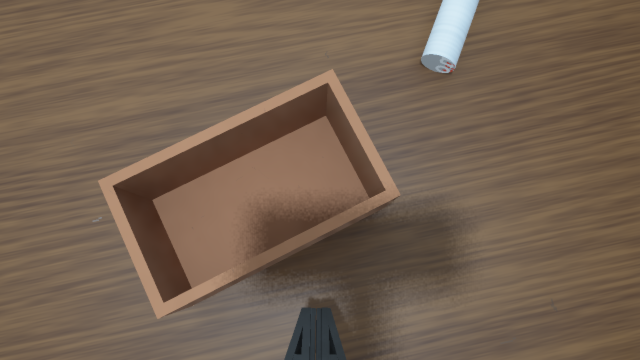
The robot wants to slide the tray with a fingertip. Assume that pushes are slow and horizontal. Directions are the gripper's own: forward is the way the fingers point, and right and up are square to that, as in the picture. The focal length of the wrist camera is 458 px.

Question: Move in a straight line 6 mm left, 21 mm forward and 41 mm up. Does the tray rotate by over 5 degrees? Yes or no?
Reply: Yes

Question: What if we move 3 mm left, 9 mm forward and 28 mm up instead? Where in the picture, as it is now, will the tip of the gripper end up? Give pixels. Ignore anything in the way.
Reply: [308, 241]

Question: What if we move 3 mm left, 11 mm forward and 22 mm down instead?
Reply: [308, 351]

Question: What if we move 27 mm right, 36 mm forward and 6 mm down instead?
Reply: [377, 286]
